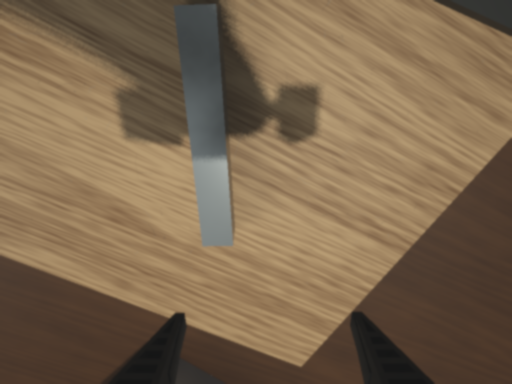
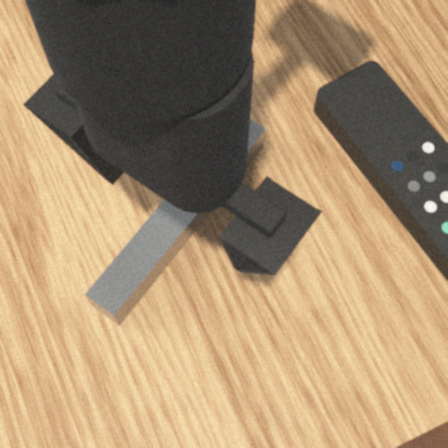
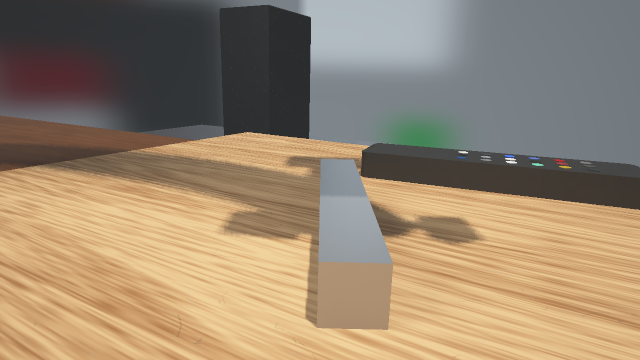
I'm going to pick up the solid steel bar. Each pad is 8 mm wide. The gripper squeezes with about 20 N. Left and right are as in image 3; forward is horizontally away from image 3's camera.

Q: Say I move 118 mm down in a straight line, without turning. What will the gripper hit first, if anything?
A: The solid steel bar
